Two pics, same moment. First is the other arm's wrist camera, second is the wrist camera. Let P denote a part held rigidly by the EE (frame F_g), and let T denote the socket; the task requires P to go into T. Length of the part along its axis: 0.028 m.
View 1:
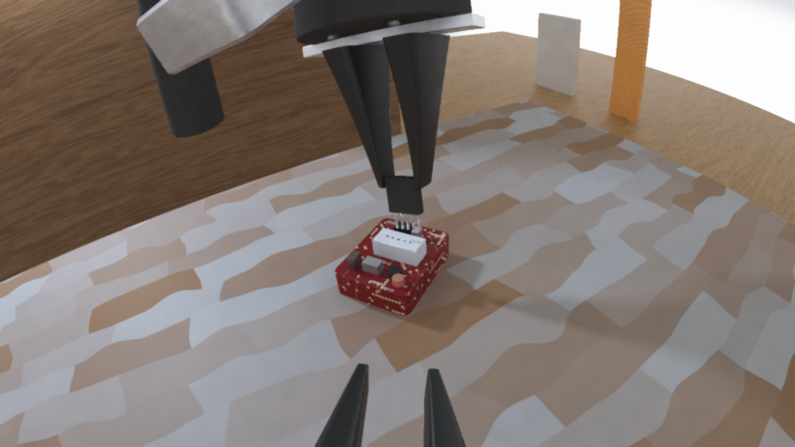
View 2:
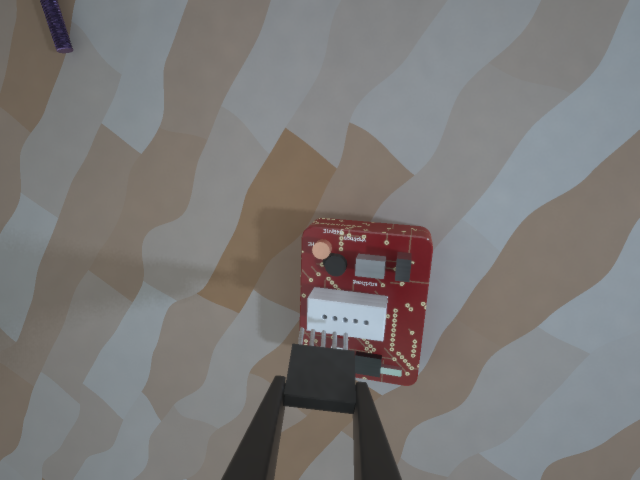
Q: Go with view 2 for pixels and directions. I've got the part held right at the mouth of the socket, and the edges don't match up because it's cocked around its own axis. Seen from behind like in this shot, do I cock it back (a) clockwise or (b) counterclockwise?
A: b
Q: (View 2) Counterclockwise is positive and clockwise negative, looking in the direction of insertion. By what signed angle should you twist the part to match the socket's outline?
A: +6°
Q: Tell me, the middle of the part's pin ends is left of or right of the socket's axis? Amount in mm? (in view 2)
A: 4.9 mm left
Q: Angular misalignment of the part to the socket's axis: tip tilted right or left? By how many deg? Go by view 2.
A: 13° left
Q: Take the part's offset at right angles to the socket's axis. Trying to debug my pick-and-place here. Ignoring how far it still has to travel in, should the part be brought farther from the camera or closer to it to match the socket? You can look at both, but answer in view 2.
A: Closer
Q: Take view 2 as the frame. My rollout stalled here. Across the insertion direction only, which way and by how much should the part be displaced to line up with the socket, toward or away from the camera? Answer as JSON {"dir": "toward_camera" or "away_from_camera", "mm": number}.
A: {"dir": "toward_camera", "mm": 2.9}
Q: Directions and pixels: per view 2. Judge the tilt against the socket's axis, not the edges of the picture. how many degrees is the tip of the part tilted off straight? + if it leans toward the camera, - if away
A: +8°
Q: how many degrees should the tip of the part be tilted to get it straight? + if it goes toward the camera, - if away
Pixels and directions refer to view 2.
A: -8°
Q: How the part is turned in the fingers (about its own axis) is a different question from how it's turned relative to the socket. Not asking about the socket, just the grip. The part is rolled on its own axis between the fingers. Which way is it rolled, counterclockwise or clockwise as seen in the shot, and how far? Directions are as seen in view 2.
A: Clockwise, 3°
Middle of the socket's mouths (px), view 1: (398, 239)
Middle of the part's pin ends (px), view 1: (408, 229)
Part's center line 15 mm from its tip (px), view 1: (405, 201)
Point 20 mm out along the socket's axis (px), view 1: (396, 207)
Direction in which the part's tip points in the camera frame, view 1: [0.13, 0.93, 0.33]
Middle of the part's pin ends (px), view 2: (323, 331)
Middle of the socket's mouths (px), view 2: (344, 320)
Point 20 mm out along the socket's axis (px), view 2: (333, 352)
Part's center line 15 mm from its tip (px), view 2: (321, 366)
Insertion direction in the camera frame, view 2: [0.22, -0.26, 0.94]
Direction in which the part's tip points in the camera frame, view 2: [0.05, -0.46, 0.89]
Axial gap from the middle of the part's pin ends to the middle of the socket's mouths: 7.1 mm
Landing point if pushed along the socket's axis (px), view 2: (328, 321)
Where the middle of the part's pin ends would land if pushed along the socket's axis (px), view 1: (409, 240)
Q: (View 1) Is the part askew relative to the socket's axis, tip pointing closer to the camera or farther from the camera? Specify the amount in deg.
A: 15° closer
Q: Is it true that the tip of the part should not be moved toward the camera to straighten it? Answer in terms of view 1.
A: Yes
